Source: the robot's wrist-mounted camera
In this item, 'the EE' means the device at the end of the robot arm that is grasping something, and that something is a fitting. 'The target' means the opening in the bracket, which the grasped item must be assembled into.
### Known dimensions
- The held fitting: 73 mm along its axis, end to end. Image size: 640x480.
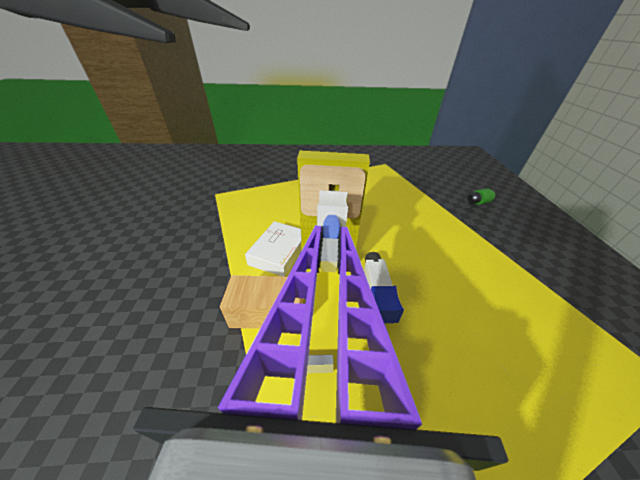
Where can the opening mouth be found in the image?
[333, 189]
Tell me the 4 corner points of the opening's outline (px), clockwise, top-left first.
[328, 184], [339, 184], [338, 194], [328, 193]
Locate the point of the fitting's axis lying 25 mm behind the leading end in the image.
[332, 214]
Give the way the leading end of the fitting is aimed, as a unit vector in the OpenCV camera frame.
[0.06, -0.66, 0.75]
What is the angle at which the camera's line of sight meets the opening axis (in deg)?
31
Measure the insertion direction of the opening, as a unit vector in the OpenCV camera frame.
[0.06, -0.66, 0.75]
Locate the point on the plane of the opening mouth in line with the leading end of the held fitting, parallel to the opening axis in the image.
[333, 189]
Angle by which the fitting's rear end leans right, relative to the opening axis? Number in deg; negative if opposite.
0
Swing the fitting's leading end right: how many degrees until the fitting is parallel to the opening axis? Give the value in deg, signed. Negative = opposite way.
0
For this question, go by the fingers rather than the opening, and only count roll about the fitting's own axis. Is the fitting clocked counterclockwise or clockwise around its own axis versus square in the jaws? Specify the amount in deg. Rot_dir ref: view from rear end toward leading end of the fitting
Can't tell exactly from this view: probably between 24° clockwise and 5° counterclockwise. A closer look or another angle would help.
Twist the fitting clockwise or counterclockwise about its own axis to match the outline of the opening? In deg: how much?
Unclear from this view: somewhere between 21° clockwise and 8° counterclockwise. I'd look again from closer, or from another side.
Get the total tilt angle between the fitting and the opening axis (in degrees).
0
